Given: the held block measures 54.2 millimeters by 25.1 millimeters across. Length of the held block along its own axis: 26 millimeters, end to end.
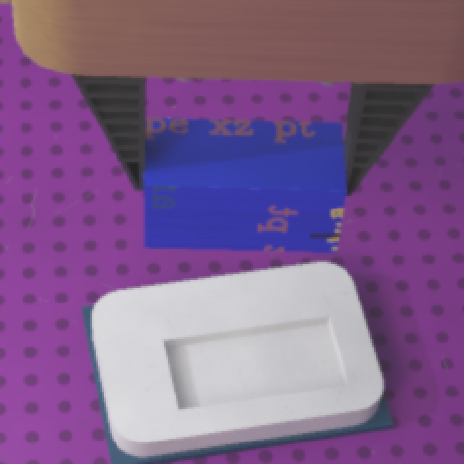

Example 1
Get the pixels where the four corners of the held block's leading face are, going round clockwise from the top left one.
[145, 181], [332, 185], [336, 252], [143, 248]
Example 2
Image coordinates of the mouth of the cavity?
[255, 362]
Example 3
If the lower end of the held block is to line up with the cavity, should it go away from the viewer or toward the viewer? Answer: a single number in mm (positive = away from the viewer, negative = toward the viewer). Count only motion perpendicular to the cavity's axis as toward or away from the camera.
-3
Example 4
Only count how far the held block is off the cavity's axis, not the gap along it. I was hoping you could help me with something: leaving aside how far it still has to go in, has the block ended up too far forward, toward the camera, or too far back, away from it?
back
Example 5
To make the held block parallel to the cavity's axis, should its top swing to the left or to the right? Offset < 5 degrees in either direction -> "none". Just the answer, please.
none
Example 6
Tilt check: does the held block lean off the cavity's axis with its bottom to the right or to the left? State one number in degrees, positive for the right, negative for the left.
1
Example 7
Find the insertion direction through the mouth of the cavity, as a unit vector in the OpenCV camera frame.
[-0.03, 0.52, 0.85]
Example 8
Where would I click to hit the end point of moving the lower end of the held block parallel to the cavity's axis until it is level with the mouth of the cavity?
[224, 349]
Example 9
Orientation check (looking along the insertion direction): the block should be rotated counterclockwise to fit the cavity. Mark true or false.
True
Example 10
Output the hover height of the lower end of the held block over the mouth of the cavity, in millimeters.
73 mm
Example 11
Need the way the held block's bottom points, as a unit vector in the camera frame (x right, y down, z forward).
[-0.02, 0.58, 0.81]
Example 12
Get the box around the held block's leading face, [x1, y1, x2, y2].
[143, 181, 336, 252]
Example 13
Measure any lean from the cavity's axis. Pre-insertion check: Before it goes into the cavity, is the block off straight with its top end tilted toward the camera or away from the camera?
Its top end is tilted 4° away from the camera.
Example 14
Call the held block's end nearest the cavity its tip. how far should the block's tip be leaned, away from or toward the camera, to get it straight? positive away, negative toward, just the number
+4°
